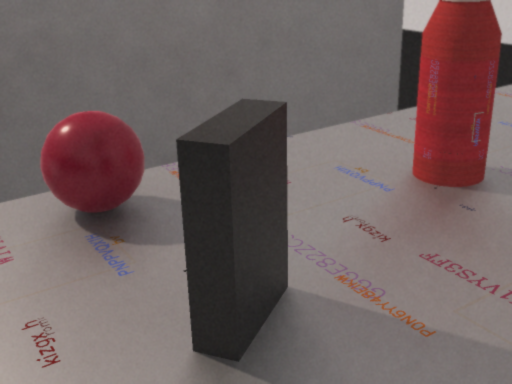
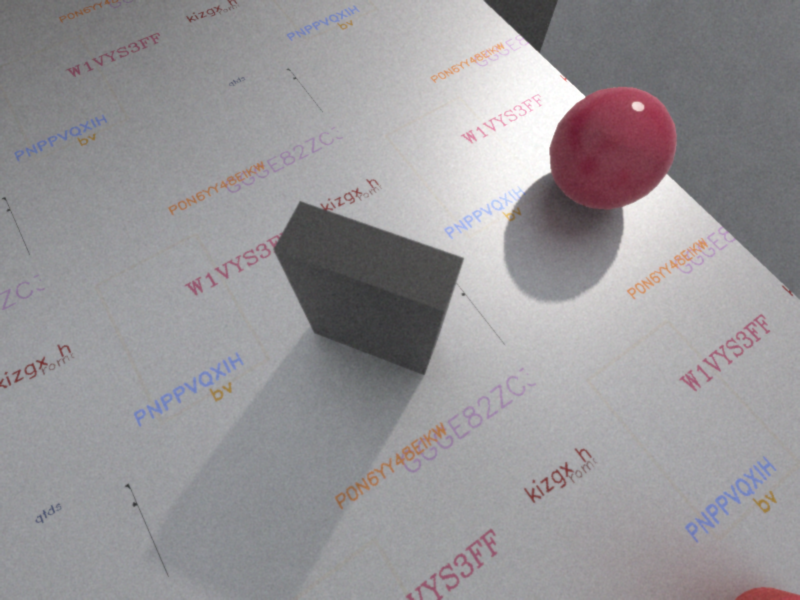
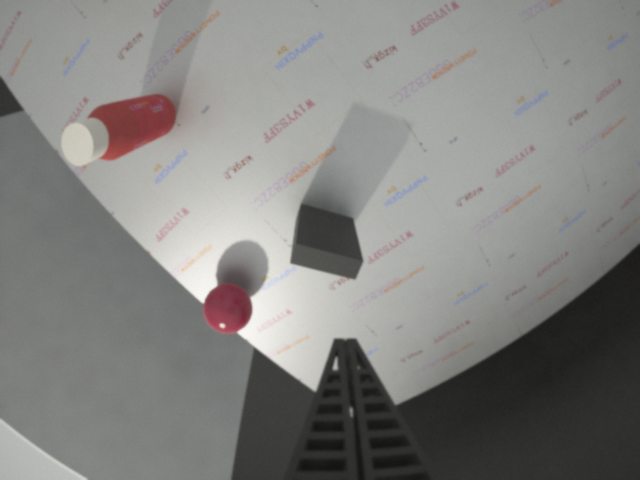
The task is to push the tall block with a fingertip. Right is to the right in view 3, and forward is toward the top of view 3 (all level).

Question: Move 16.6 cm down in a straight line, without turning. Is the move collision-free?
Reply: Yes.
